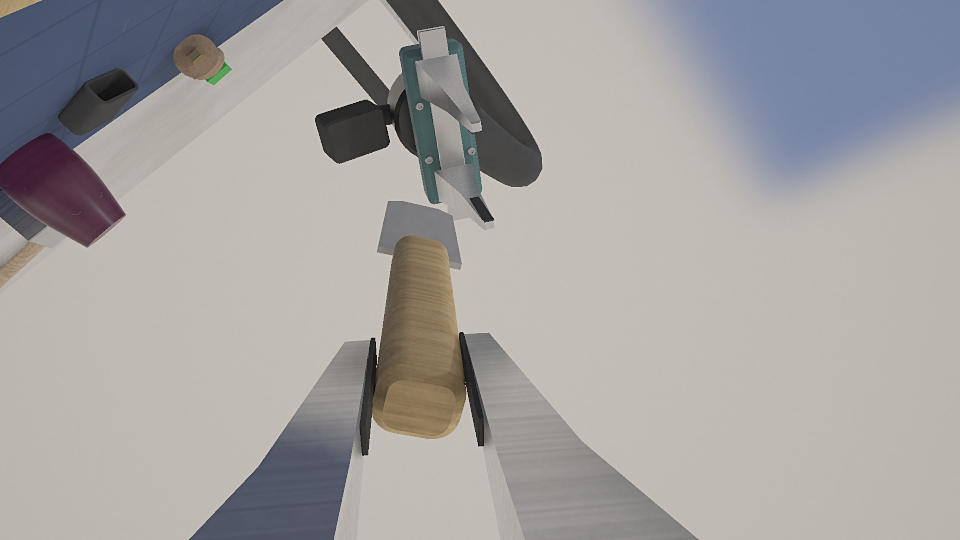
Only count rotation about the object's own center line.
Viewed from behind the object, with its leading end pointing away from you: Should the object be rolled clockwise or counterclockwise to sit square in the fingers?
Counterclockwise
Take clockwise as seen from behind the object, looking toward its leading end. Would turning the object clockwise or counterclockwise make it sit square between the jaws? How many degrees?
Counterclockwise, 15°
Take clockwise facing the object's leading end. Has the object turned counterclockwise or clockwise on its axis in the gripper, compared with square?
Counterclockwise
